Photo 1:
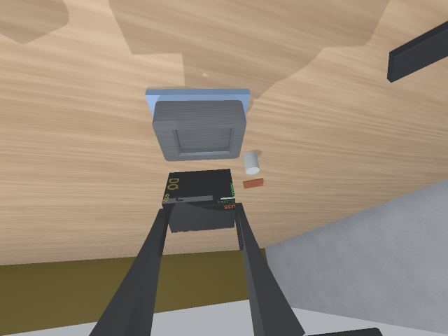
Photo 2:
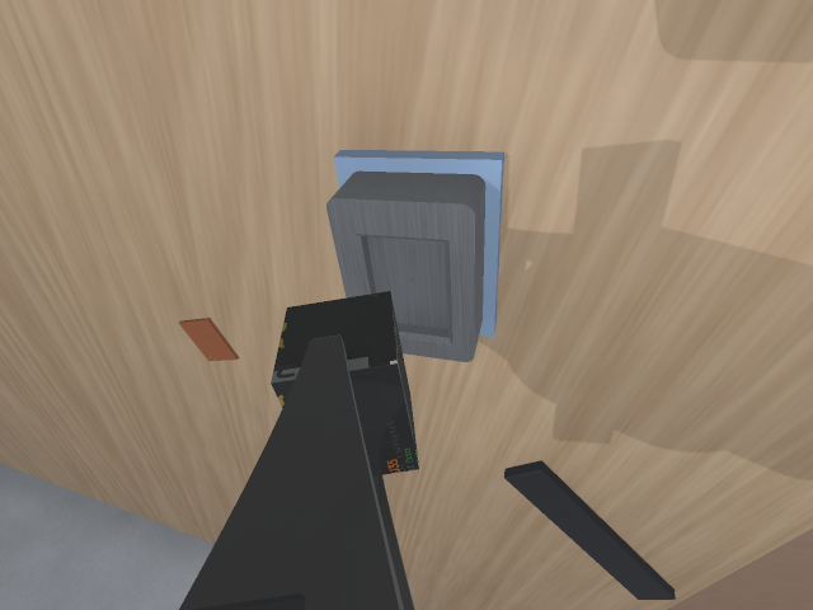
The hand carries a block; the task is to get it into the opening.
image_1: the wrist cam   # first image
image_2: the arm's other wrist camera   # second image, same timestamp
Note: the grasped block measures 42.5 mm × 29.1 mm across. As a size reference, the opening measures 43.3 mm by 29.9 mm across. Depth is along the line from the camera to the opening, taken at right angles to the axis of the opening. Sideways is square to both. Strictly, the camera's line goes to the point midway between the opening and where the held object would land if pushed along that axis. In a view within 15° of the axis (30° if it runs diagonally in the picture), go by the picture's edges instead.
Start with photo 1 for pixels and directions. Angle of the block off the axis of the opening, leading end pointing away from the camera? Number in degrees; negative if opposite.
21.0
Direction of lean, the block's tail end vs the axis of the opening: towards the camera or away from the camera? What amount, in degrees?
towards, 21.0 degrees
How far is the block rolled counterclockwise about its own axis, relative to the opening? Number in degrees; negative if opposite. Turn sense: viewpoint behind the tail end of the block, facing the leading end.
2.7
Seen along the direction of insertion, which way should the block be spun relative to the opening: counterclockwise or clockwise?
It should be spun clockwise.
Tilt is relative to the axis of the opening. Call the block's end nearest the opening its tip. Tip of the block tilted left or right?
Right
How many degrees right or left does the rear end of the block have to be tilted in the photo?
1.8° right.
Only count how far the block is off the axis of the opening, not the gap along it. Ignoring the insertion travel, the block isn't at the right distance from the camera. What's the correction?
Bring it closer to the camera.
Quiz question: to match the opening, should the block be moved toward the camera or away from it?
Toward it
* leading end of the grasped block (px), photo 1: (201, 185)
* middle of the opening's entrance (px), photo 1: (204, 143)
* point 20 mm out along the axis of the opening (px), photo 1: (205, 163)
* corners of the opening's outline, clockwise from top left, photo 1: (175, 131), (232, 129), (228, 152), (180, 154)
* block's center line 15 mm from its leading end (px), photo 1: (201, 200)
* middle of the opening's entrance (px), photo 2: (405, 293)
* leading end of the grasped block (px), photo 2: (354, 354)
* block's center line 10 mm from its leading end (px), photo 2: (354, 378)
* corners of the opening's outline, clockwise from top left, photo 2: (358, 239), (443, 245), (447, 341), (375, 331)
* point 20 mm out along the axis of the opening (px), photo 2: (389, 329)
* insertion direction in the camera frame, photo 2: [0.28, -0.63, 0.73]
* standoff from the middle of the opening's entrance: 36.5 mm
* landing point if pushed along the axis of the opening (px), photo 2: (390, 283)
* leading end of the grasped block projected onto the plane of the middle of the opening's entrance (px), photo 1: (200, 147)
